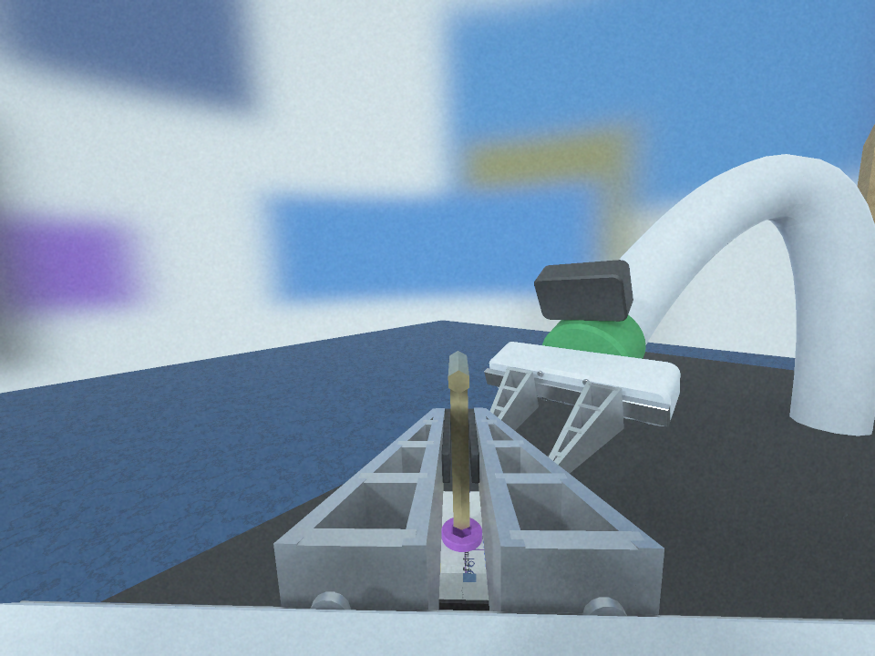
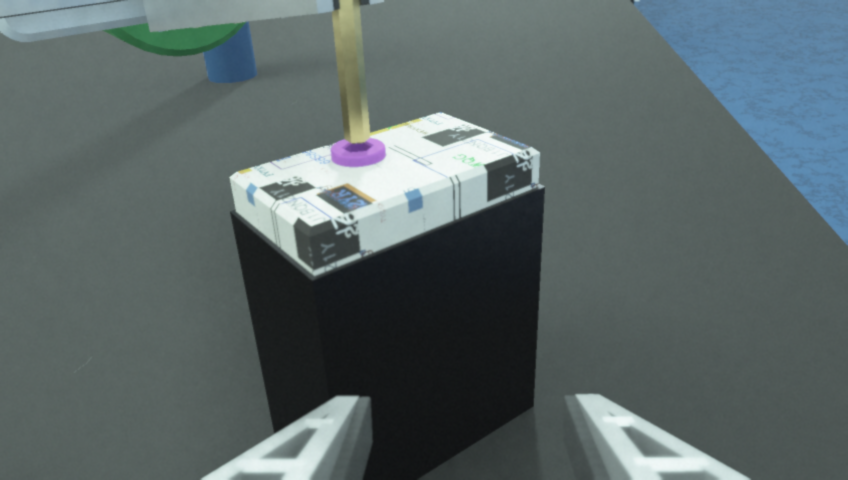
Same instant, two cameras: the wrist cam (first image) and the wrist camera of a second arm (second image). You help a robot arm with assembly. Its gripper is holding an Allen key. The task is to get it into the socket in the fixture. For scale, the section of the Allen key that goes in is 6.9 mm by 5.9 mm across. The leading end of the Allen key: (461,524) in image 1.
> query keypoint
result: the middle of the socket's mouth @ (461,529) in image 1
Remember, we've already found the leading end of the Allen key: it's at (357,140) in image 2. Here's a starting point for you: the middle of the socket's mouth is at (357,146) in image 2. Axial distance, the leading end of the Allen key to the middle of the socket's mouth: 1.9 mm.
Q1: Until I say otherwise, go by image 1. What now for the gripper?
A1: It's lined up and straight, so guide it straight in.
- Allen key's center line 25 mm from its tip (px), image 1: (460,460)
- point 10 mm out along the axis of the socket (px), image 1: (461,504)
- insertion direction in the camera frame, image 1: [0.03, 0.99, 0.16]
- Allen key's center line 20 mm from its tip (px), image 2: (350,65)
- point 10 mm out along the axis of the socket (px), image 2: (354,110)
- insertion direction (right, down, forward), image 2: [0.04, 0.87, 0.49]
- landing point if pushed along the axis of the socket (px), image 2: (358,146)
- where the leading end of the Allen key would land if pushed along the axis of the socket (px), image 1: (461,528)
